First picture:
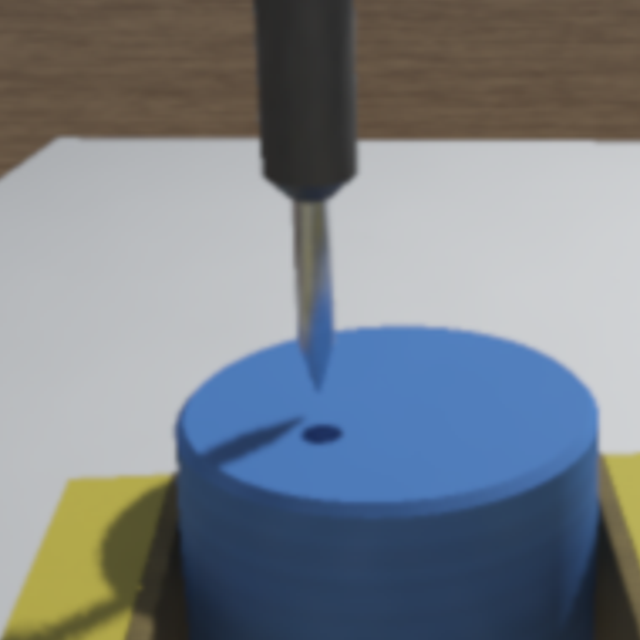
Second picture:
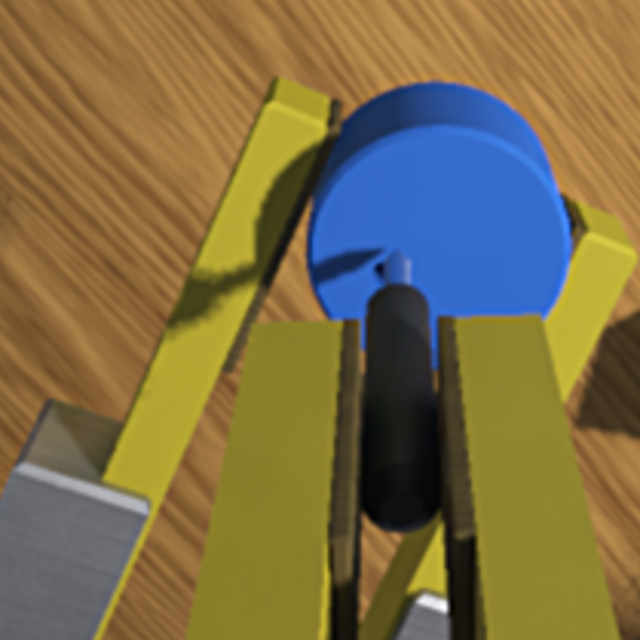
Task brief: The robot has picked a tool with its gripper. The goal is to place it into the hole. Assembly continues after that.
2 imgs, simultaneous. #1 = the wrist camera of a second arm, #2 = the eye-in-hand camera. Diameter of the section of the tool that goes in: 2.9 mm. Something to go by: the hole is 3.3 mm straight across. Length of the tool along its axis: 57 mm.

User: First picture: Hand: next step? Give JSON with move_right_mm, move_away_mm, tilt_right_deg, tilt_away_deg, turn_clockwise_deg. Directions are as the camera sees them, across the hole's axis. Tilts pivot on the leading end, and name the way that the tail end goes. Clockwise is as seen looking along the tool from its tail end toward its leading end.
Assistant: {"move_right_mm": 0.1, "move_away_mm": -4.0, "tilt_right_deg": 0, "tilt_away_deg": 0, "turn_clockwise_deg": 0}

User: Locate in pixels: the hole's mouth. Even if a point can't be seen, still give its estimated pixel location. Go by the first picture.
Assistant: (321, 434)

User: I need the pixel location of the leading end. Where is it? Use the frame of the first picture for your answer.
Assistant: (318, 391)

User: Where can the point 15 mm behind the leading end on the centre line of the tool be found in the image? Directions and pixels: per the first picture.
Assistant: (311, 206)

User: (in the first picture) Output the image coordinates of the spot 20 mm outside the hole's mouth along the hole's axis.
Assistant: (311, 179)

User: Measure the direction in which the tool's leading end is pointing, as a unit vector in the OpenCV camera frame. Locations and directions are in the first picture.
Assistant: [-0.02, 0.95, 0.32]

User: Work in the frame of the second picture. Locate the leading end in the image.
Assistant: (396, 250)

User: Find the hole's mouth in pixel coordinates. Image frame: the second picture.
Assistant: (385, 273)

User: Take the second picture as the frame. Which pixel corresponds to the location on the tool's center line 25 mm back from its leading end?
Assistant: (398, 341)

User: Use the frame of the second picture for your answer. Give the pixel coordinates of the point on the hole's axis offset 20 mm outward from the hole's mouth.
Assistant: (385, 345)

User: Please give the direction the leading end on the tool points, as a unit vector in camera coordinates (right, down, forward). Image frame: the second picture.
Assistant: [-0.13, -0.33, 0.94]

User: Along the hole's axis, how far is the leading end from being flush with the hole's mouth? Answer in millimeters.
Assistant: 2 mm

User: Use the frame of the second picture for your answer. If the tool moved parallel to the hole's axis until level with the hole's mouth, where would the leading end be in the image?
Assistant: (396, 245)

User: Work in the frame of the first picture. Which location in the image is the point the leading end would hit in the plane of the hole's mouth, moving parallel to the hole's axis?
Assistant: (318, 411)
